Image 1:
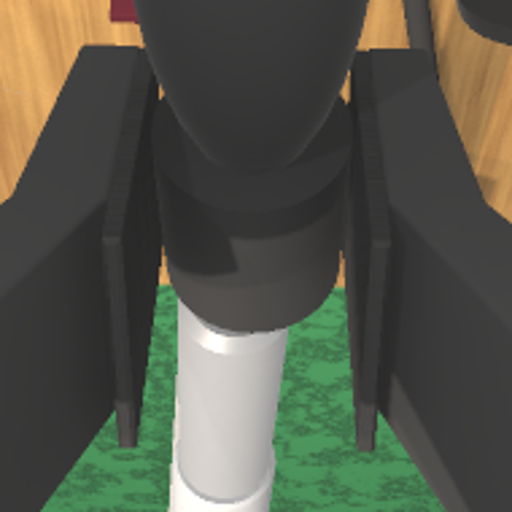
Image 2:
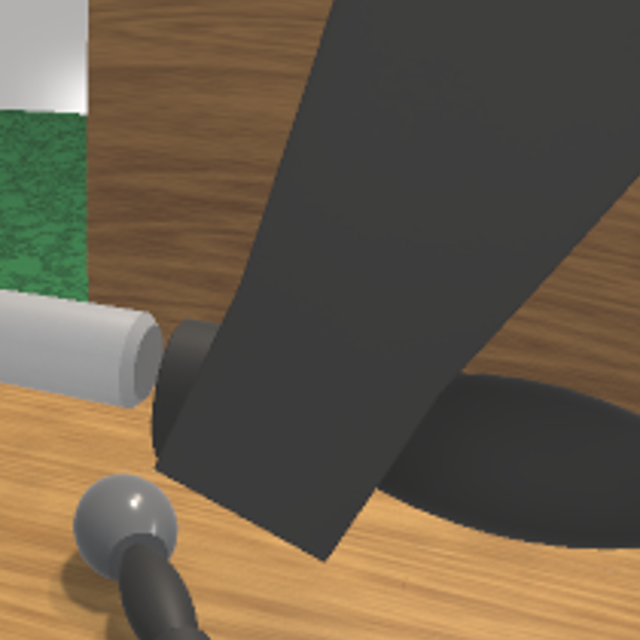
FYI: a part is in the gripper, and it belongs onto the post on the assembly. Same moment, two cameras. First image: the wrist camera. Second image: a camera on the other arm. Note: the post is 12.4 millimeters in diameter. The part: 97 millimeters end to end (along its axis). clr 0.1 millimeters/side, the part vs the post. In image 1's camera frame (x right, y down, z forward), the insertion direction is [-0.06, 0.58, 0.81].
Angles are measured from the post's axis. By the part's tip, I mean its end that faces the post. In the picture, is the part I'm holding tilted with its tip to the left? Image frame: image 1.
No
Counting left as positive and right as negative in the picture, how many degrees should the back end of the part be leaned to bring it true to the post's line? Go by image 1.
-3°
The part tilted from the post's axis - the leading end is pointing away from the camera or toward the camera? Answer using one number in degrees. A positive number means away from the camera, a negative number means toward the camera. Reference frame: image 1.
0
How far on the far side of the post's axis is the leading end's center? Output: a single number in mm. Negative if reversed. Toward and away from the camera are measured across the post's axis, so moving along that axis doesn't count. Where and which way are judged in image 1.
2.4
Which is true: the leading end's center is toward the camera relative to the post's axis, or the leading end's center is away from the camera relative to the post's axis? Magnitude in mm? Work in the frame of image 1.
Away, 2.4 mm
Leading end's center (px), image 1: (253, 258)
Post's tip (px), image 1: (234, 297)
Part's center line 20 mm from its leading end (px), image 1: (252, 141)
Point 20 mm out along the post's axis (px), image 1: (241, 189)
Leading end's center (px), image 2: (175, 391)
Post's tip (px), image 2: (148, 362)
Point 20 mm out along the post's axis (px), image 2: (302, 393)
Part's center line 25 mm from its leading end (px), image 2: (374, 429)
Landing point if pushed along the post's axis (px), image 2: (143, 385)
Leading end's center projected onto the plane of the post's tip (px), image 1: (251, 279)
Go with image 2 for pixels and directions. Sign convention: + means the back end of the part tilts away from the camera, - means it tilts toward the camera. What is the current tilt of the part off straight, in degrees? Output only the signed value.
+3
